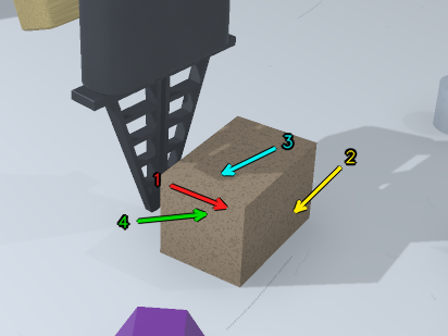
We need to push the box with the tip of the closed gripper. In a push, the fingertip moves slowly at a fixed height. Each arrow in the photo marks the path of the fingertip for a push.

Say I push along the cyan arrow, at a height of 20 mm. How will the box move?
It slides, and turns counterclockwise by about 25° (seen from above).
